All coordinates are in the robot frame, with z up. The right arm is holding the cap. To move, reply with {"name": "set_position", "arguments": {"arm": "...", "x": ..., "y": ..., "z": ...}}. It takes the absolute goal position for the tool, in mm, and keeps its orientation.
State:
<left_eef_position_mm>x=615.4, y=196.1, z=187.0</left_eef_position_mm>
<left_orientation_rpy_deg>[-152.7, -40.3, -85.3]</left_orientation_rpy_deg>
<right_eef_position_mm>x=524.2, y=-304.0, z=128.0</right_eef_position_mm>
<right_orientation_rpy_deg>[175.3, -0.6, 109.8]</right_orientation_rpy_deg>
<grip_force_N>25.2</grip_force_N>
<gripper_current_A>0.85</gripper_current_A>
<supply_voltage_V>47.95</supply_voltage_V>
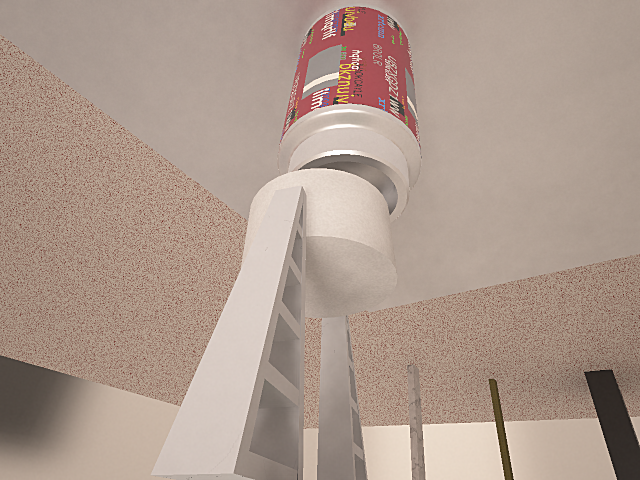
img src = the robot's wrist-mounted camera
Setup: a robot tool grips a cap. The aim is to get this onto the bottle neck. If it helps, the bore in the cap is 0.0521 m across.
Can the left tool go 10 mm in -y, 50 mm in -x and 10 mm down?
{"name": "set_position", "arguments": {"arm": "left", "x": 565.4, "y": 186.1, "z": 177.0}}
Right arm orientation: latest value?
[175.3, -0.6, 109.8]
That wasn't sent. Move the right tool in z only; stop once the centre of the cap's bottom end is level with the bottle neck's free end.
{"name": "set_position", "arguments": {"arm": "right", "x": 524.2, "y": -304.0, "z": 116.9}}
